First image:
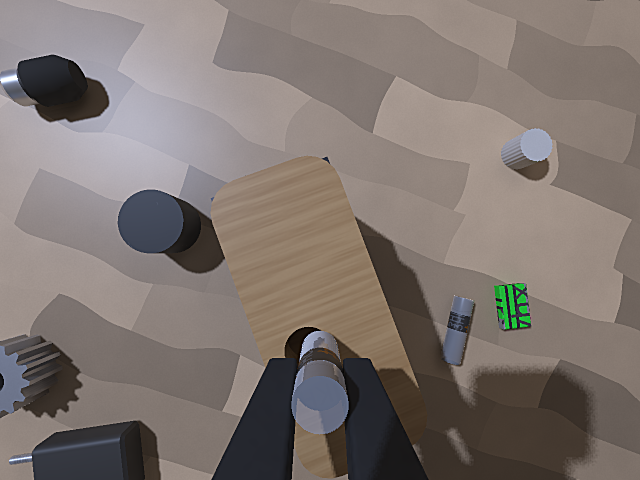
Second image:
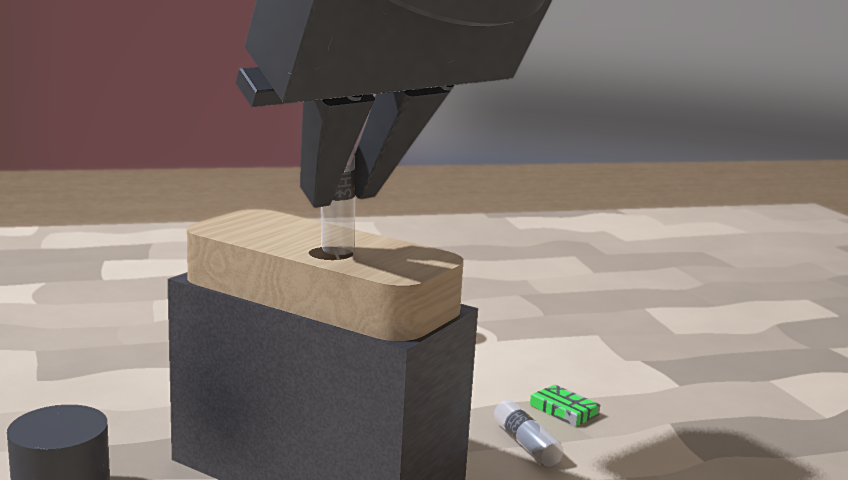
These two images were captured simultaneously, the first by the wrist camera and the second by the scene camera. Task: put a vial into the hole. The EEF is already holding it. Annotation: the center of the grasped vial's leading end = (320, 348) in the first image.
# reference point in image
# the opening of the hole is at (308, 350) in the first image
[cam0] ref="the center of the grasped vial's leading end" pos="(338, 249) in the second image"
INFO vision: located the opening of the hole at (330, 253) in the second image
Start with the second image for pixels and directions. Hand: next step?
Swing the vial's rear end 2° right, pivoting on its tip. Move the vial 3 mm left and 3 mm closer to the camera. Then slide it straight in.
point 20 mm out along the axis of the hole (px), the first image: (309, 374)
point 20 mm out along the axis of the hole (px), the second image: (332, 195)
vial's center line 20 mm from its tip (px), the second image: (337, 193)
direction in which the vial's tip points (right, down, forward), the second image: [-0.02, 0.95, 0.31]
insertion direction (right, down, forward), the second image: [-0.05, 0.96, 0.29]
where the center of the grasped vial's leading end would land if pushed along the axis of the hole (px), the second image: (338, 250)
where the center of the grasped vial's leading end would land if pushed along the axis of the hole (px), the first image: (319, 347)
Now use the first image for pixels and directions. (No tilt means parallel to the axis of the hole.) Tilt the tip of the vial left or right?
Left
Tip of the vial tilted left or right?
Right
